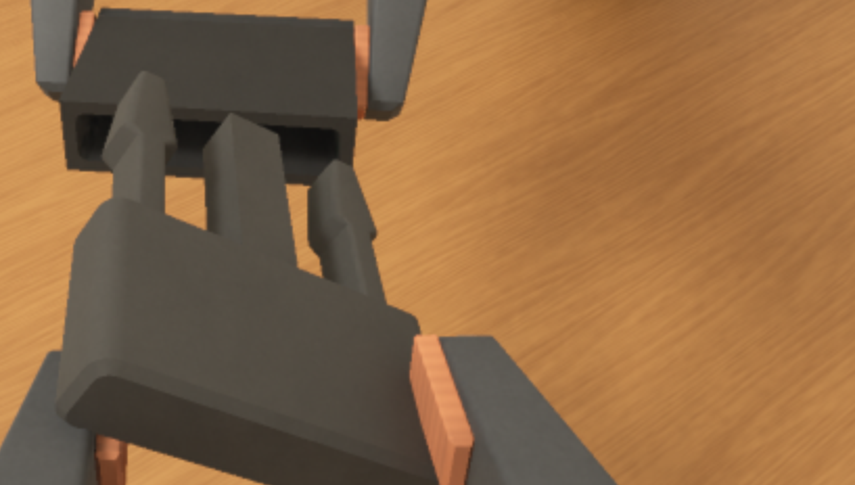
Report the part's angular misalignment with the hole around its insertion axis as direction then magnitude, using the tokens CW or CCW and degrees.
CW 31
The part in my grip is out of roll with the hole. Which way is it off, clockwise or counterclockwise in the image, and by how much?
Clockwise, by 31°.
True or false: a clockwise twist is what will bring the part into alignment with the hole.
False
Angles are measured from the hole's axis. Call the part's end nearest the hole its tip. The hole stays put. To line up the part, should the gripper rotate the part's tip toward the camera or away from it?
Rotate the tip 2° away from the camera.
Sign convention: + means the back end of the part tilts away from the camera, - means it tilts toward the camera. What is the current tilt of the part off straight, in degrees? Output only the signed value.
+2
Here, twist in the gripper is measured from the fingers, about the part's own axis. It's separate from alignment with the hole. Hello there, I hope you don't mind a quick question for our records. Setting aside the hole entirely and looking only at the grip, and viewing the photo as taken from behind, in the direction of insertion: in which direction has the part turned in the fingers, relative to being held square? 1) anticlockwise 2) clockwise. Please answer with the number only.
2
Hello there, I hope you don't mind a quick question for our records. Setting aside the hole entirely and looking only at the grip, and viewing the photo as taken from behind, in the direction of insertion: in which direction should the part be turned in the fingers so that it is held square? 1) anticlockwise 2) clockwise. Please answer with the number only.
1
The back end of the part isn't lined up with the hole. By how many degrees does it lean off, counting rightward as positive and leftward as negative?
+9°
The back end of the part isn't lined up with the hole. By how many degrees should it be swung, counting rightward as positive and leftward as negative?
-9°
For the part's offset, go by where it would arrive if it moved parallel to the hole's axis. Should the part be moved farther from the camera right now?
Yes
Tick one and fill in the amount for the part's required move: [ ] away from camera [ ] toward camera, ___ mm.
Away from camera, 7.6 mm
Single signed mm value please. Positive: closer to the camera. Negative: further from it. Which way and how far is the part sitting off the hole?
7.6
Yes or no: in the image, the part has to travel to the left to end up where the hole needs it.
Yes
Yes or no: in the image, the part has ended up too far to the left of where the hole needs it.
No
